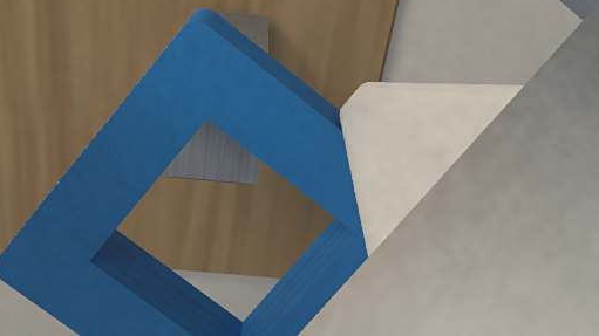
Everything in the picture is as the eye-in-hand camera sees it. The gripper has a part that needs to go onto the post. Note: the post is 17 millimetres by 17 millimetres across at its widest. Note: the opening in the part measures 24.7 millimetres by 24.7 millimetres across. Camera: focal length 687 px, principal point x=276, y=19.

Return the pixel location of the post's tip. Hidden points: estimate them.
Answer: x=213, y=150
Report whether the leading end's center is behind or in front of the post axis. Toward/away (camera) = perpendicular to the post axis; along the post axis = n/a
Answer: In front
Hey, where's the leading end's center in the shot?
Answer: x=229, y=212
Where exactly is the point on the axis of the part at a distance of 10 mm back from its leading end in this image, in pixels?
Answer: x=223, y=247
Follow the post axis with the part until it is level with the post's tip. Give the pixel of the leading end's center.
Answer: x=235, y=128
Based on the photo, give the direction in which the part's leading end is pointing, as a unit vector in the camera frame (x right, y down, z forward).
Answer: [0.00, -0.18, 0.98]
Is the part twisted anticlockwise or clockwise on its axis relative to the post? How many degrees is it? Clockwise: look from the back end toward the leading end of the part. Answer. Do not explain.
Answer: 32 degrees clockwise
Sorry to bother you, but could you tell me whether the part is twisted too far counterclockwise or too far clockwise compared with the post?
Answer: Clockwise
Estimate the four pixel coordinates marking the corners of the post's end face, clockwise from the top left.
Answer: x=178, y=115, x=254, y=123, x=246, y=183, x=173, y=176
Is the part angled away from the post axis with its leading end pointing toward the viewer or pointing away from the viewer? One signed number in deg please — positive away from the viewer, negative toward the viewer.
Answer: +16
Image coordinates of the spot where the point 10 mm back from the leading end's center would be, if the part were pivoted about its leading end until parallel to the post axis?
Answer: x=224, y=265
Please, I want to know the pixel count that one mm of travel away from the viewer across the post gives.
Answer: 4.7
